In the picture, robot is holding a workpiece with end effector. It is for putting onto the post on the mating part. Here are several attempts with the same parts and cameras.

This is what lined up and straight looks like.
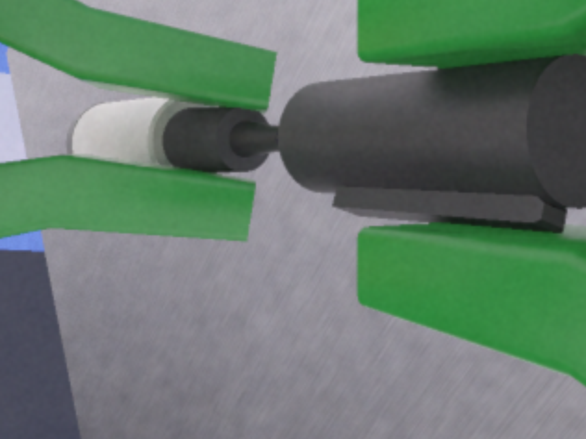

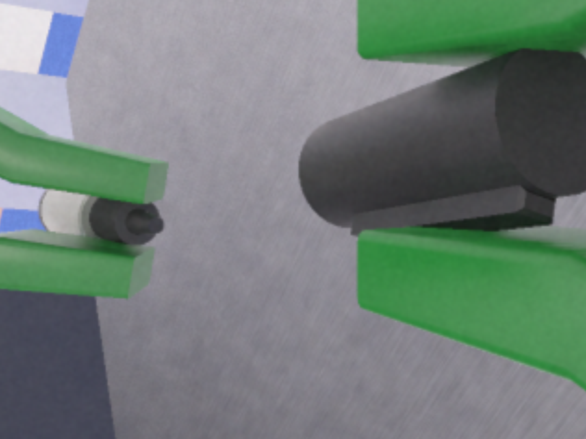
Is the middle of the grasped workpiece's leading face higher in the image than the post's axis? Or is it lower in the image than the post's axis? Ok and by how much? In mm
Higher, 11 mm
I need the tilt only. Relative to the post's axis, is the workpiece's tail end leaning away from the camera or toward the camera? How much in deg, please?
Toward, 4.2°
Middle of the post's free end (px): (156, 225)

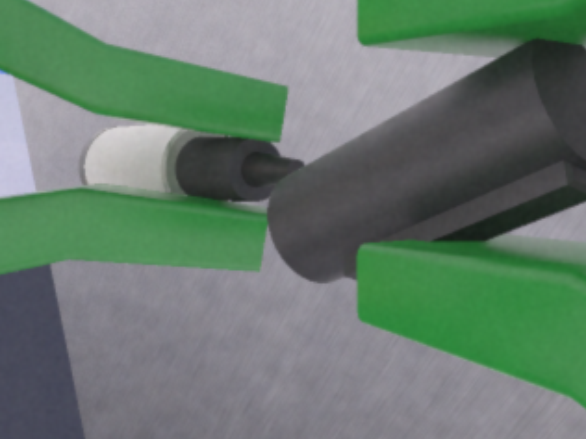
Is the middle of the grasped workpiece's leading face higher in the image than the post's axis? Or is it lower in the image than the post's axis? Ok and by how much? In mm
Lower, 7 mm
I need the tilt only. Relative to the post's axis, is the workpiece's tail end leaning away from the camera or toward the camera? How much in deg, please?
Away, 5.7°
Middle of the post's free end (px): (297, 170)

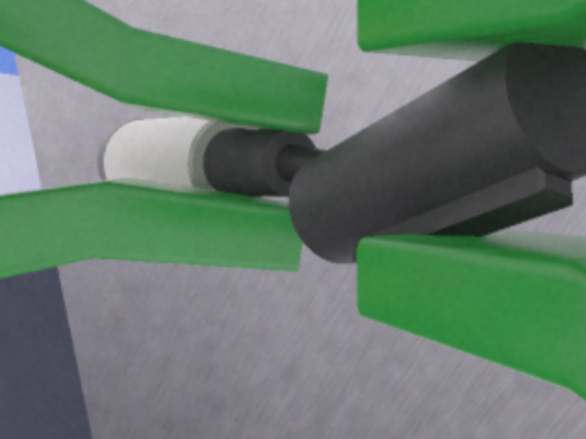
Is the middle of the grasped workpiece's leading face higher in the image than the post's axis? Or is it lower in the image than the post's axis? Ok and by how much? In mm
Lower, 6 mm
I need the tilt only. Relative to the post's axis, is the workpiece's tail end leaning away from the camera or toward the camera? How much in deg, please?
Toward, 4.4°
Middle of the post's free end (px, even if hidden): (337, 164)

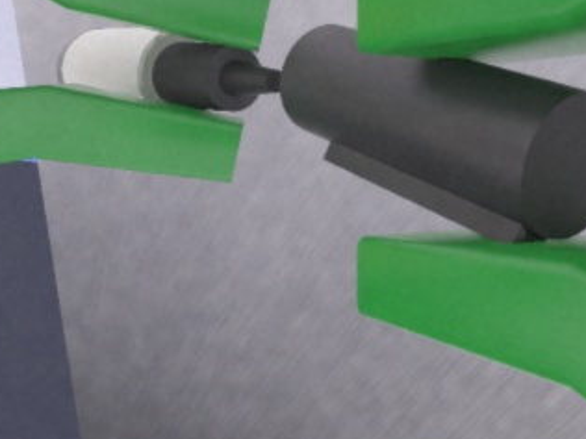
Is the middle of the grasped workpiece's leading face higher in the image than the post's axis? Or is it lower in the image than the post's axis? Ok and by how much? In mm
Higher, 1 mm
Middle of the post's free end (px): (275, 81)

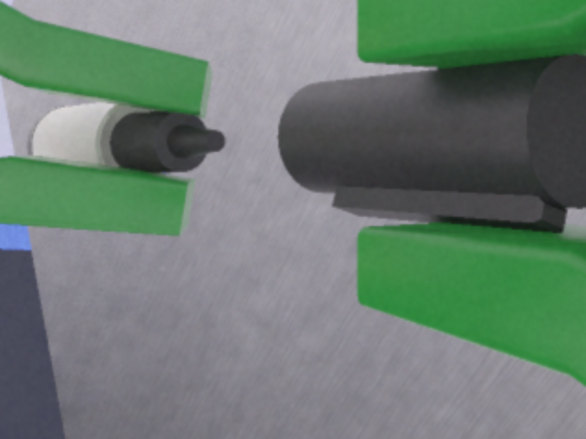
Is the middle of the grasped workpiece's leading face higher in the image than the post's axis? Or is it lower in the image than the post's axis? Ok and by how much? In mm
0 mm
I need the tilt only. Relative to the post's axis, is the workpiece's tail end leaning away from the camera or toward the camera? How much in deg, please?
0.0°
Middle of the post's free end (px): (216, 140)

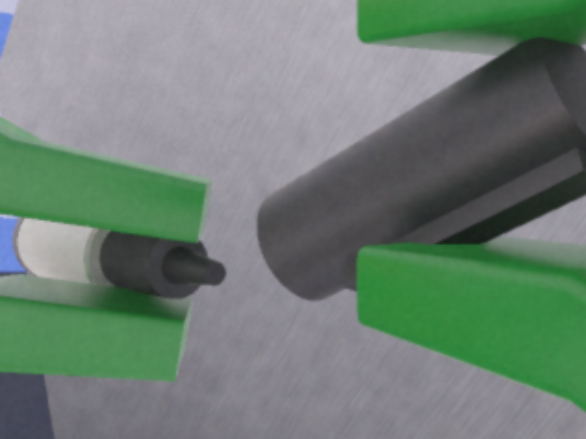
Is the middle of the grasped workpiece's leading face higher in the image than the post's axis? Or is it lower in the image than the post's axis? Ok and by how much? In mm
Higher, 5 mm
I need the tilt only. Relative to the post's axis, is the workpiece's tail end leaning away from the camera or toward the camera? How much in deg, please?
Away, 9.1°
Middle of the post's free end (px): (215, 273)

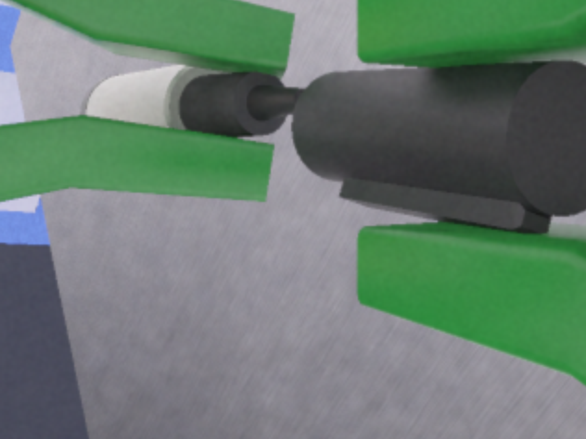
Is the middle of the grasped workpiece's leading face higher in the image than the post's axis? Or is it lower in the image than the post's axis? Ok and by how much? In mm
Lower, 4 mm
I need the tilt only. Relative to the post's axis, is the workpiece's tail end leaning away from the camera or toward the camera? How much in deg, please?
Toward, 6.1°
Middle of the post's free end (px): (303, 99)
